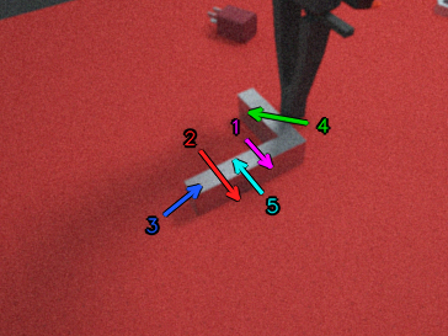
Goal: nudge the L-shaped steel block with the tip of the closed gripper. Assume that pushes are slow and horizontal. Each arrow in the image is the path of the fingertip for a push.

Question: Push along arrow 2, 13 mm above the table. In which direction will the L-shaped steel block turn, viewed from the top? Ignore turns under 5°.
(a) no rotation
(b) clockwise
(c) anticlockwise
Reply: c
